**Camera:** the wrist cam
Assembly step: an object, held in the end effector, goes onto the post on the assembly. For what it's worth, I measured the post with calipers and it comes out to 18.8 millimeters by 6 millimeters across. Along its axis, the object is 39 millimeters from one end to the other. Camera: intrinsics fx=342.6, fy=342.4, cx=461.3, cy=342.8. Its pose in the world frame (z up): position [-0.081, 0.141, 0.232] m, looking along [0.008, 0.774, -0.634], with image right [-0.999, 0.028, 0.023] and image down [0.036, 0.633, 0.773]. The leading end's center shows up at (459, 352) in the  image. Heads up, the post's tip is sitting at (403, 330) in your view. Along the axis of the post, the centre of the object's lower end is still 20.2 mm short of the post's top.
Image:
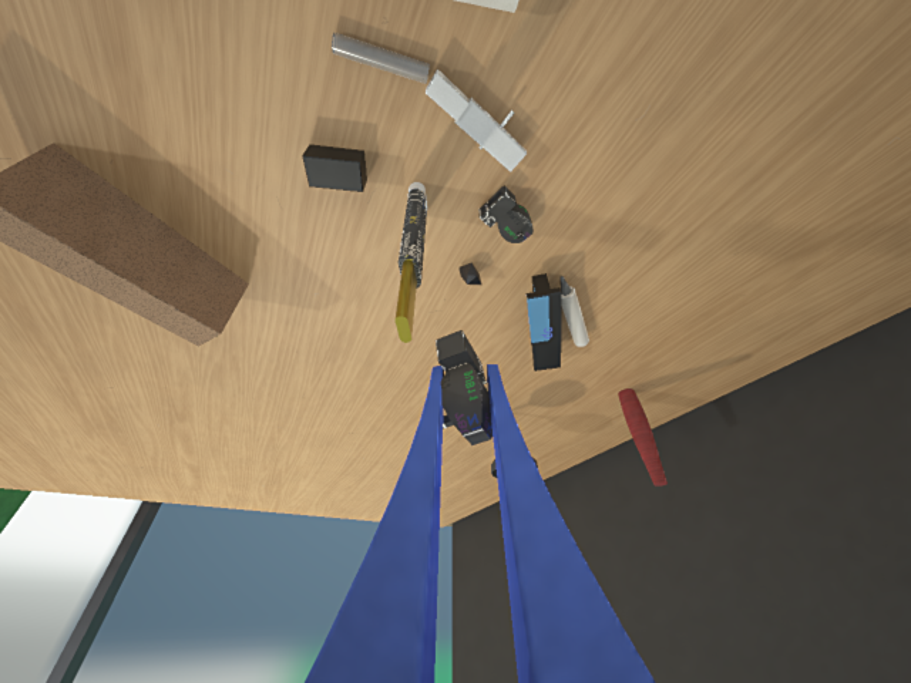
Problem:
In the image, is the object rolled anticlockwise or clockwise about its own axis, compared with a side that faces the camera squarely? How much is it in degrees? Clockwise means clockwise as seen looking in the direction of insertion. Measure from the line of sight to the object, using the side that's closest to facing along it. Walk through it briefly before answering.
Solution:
Across its leading end, its midline runs from (446, 356) to (472, 347)
Square to the camera, that would run from (445, 354) to (473, 349)
So it's rolled about 14° anticlockwise
=> 14° anticlockwise
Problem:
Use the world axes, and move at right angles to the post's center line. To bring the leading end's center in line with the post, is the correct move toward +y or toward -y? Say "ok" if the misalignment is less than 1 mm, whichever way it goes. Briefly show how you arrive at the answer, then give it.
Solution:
Move to the right ≈ -25.3 mm, along [-0.99, 0.13, 0.00]
Move away from the viewer ≈ 10.9 mm, along [0.13, 0.99, 0.00]
y: -25.3 × 0.13 + 10.9 × 0.99 = 7.5 mm
=> +y
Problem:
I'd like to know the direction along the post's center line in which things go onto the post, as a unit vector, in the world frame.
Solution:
[0.00, 0.00, -1.00]
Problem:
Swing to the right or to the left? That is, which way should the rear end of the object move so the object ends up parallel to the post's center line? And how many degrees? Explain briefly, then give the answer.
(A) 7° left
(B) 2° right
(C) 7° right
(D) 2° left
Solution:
Leading end at (459, 352)
30 mm back along its center line: (471, 414)
If it were straight, that would be at (460, 416)
The difference has a component of 10.5 px to the right
At about 2.73 px/mm, that's 10.5 / 2.73 = 3.8 mm
Its rear end leans asin(3.8 / 30) = 7° that way, so its leading end points to the left
=> A
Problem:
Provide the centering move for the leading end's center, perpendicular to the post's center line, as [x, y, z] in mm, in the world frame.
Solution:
[26.5, 7.5, 0.0]
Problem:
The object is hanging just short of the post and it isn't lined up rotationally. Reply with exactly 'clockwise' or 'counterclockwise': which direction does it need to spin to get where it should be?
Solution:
clockwise
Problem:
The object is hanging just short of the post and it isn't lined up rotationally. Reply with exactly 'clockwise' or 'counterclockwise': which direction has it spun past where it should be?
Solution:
counterclockwise
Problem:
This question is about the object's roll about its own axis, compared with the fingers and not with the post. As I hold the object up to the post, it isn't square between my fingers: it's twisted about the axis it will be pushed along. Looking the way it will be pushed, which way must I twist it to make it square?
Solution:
Clockwise
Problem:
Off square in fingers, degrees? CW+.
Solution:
-20°
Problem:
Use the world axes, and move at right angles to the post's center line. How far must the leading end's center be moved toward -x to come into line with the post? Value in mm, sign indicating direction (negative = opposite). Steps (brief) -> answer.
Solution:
Move to the right ≈ -25.3 mm, along [-0.99, 0.13, 0.00]
Move away from the viewer ≈ 10.9 mm, along [0.13, 0.99, 0.00]
x: -25.3 × -0.99 + 10.9 × 0.13 = 26.5 mm
=> -26.5
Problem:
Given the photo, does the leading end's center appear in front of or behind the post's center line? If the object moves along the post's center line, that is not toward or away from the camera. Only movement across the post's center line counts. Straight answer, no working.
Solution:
in front
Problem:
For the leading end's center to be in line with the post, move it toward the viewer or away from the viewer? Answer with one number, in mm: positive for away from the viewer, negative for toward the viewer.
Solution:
10.9
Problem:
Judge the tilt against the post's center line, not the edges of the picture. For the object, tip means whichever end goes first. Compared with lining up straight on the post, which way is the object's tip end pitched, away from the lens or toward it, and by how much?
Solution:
Away from the lens, 3°
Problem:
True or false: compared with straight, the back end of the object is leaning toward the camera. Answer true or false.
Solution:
true
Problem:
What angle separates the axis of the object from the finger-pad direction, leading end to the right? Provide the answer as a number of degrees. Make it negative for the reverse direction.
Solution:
-8
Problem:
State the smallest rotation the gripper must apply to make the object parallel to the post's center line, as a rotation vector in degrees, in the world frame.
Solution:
[-2, 8, 0]
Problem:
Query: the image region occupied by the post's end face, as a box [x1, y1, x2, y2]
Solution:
[394, 316, 411, 342]
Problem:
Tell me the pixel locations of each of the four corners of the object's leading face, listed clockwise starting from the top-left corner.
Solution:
(434, 339), (461, 328), (481, 363), (457, 372)
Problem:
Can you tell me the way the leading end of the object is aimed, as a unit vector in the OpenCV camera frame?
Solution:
[-0.16, -0.74, 0.66]
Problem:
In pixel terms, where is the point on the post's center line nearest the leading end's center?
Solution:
(399, 364)
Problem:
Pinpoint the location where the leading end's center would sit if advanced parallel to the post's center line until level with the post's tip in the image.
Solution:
(458, 317)
